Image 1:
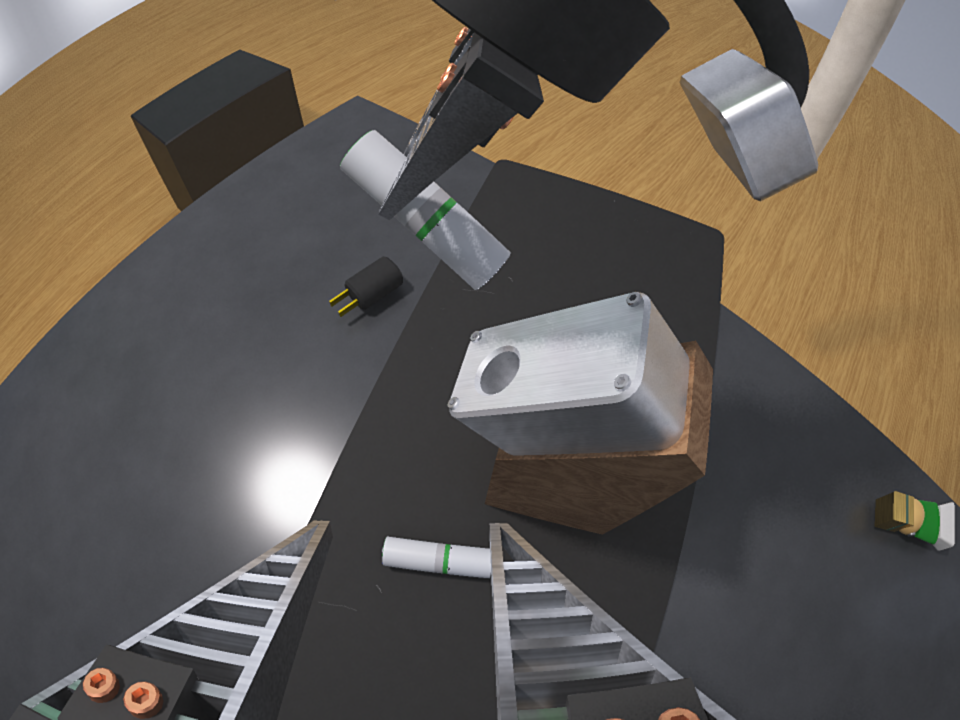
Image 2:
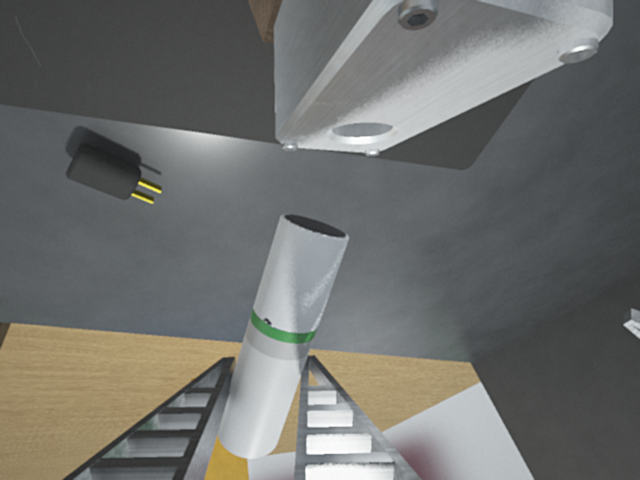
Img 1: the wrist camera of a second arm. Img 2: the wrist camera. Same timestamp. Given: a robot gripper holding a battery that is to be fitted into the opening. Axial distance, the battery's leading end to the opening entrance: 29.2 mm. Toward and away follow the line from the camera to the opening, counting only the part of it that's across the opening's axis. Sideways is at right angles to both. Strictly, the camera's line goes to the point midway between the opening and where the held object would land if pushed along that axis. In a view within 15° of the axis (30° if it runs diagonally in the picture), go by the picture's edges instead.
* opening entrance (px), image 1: (496, 370)
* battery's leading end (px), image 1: (493, 271)
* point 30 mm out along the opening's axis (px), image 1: (443, 326)
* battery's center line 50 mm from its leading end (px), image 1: (388, 176)
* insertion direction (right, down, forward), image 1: [0.64, 0.52, 0.57]
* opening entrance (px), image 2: (361, 134)
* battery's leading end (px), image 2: (315, 225)
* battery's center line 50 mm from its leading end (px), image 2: (262, 389)
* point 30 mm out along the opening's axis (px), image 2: (363, 228)
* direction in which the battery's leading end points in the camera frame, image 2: [0.31, -0.93, -0.20]
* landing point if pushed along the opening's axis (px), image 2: (313, 109)
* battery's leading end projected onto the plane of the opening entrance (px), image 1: (540, 318)
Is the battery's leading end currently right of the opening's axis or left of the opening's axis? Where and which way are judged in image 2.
left
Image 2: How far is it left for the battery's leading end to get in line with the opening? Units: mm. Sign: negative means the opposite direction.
-13.4
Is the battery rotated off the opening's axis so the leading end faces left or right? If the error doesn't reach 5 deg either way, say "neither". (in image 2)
right
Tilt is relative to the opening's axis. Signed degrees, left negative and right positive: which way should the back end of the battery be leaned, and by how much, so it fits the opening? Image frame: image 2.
+19°
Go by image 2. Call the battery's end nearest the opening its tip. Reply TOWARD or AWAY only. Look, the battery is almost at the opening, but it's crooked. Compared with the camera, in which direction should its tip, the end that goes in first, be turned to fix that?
AWAY
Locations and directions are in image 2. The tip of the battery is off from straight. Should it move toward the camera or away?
away
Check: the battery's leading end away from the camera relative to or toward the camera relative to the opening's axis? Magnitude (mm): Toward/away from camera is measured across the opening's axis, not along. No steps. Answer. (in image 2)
toward, 22.4 mm
